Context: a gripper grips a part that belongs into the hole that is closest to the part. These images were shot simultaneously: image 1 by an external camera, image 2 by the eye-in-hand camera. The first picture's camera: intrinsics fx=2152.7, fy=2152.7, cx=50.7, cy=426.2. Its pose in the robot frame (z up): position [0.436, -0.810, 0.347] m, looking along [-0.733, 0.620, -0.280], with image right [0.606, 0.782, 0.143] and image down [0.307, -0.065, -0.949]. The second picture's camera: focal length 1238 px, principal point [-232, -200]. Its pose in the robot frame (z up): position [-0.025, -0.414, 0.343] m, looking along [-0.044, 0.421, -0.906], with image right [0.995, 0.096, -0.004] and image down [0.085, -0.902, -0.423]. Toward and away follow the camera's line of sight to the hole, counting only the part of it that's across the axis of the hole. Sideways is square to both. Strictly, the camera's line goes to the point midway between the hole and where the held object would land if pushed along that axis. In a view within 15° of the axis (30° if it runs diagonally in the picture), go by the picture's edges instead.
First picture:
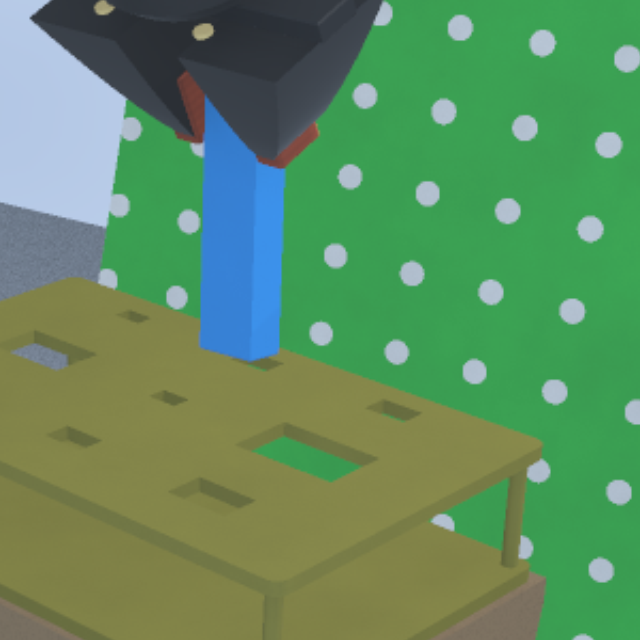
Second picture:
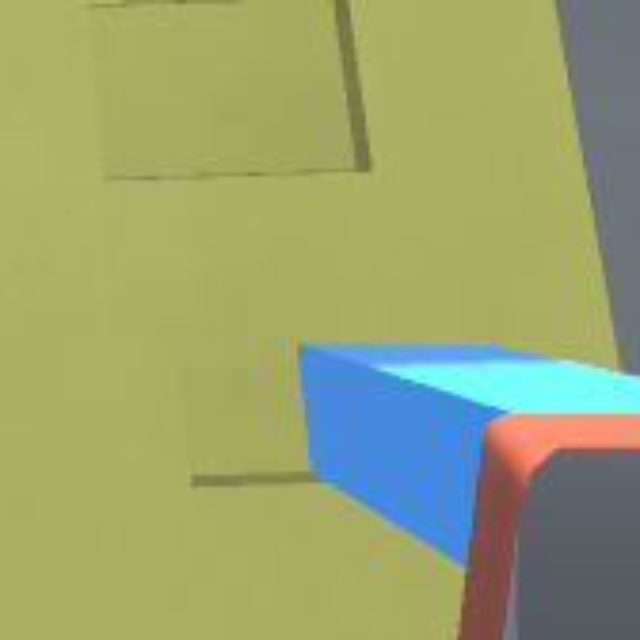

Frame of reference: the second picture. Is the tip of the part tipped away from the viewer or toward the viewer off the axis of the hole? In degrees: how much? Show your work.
If it were straight, the part would be seen about 28° from end-on
It's seen about 21° from end-on
Its tail end leans 28 - 21 = 7° toward the viewer, so its tip points away from the viewer
Answer: Away, 7°

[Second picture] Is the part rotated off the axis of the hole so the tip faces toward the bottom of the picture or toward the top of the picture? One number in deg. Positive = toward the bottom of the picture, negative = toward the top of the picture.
2

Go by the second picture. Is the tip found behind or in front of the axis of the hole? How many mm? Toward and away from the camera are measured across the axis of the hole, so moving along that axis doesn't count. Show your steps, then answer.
The second picture: tip at [401, 407], hole at [267, 425]
The first picture: tip at [238, 351], hole at [211, 496]
Let g be the gap along the axis, d the offset away from the second picture's camera, and s the offset downward in the second picture
s ≈ -8.5 mm
In the second picture it looks 9.3 mm out along the axis: 0.4 g + 0.91 d + 0.05 s = 9.3
In the first picture it looks 39.1 mm out along the axis: 0.9 g - 0.42 d - 0.14 s = 39.1
Solving: g = 39.1 mm, d = -6.5 mm
Answer: In front, 6.5 mm

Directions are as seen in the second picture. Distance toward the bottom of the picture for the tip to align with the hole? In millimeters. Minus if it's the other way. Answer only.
8.5
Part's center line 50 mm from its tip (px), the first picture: [244, 168]
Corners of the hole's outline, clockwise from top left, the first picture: [167, 491], [199, 476], [256, 500], [224, 516]
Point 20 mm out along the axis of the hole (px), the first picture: [214, 429]
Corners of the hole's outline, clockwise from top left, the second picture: [179, 370], [342, 364], [358, 481], [191, 487]
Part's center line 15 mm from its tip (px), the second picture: [473, 434]
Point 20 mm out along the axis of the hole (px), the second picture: [340, 472]
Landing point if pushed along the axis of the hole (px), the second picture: [246, 332]
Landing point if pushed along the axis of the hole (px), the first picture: [233, 482]
